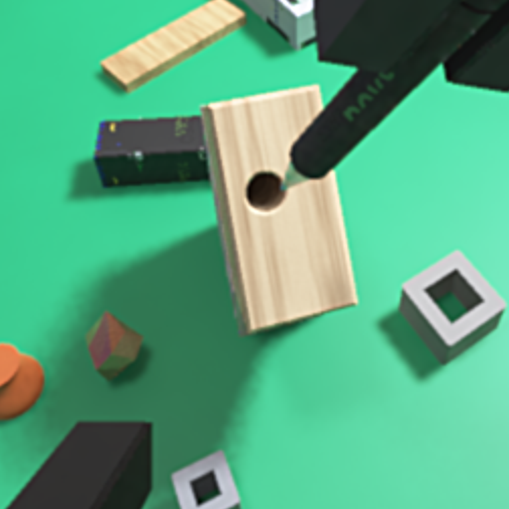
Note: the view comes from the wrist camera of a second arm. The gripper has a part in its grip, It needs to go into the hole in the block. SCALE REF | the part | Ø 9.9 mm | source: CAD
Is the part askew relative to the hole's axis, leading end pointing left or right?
left

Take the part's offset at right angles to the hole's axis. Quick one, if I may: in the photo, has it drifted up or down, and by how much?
Up, 3.8 mm

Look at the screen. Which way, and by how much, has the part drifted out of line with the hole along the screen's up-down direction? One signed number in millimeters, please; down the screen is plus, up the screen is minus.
-3.8 mm

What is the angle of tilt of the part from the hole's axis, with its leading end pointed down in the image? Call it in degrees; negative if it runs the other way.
27

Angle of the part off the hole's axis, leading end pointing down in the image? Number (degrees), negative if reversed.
27

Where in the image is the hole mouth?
(265, 192)

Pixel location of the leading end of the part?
(282, 188)

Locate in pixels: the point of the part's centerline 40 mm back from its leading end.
(360, 105)

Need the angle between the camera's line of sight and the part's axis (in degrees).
31 deg

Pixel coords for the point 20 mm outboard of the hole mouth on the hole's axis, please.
(275, 201)

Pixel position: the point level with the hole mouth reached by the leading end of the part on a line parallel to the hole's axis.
(267, 178)

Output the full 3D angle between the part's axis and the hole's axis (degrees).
31 deg
